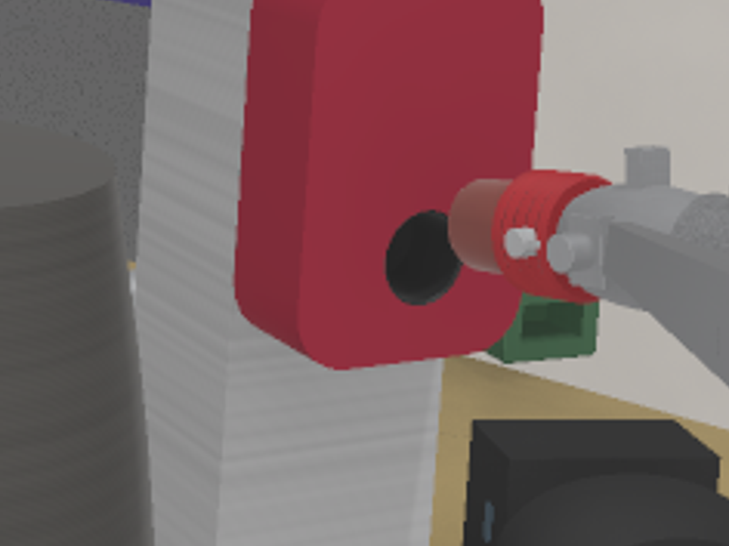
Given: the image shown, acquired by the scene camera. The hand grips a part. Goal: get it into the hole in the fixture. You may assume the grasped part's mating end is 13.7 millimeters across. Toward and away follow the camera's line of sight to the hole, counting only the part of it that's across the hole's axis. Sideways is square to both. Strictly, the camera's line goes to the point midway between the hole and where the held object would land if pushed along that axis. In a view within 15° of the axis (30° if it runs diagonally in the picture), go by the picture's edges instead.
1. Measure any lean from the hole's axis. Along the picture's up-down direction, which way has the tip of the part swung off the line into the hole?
Downward

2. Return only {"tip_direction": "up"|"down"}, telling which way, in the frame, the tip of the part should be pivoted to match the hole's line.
{"tip_direction": "up"}

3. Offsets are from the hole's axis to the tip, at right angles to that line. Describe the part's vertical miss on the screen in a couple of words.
Too far up

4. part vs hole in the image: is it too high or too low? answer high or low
high
